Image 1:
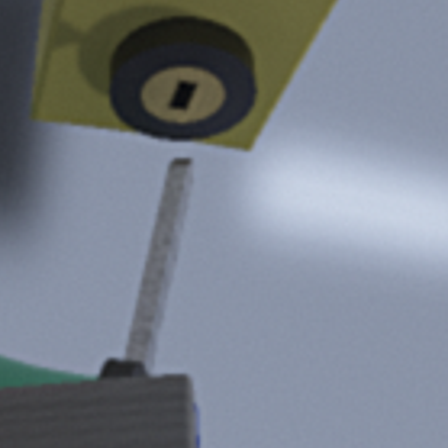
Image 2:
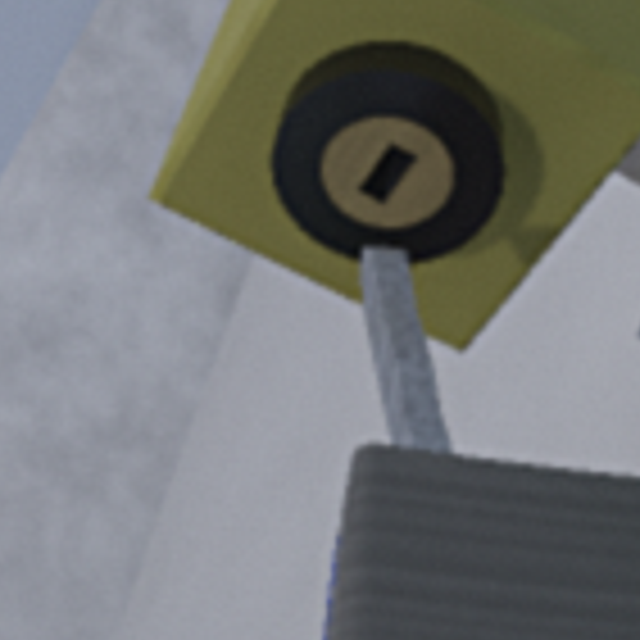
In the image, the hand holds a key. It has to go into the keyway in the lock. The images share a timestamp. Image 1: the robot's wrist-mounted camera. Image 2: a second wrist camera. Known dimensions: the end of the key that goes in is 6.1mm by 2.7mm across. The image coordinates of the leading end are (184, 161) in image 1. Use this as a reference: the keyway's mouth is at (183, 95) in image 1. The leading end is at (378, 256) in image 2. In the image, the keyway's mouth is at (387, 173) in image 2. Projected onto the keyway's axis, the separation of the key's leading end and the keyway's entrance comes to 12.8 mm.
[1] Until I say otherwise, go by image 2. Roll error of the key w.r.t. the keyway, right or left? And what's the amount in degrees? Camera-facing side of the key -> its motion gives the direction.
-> Left, 21.1°
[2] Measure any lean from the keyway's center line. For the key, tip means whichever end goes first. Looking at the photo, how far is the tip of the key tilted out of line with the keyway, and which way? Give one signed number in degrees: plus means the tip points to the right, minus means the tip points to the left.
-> -12.0°
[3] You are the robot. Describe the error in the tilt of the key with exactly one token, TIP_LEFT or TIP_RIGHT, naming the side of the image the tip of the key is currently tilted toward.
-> TIP_LEFT
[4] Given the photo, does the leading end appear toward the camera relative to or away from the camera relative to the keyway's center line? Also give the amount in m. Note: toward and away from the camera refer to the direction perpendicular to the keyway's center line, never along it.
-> Toward, 0.0001 m
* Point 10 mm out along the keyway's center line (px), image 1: (184, 146)
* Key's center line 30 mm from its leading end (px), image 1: (141, 353)
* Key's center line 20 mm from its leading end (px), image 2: (417, 426)
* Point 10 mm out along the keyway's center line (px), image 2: (379, 237)
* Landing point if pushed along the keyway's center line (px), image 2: (388, 173)
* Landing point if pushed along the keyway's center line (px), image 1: (182, 95)
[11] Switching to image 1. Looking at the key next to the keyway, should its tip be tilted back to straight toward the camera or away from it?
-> Its tip should be tilted back away from the camera.
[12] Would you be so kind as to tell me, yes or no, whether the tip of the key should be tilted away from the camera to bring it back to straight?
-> Yes
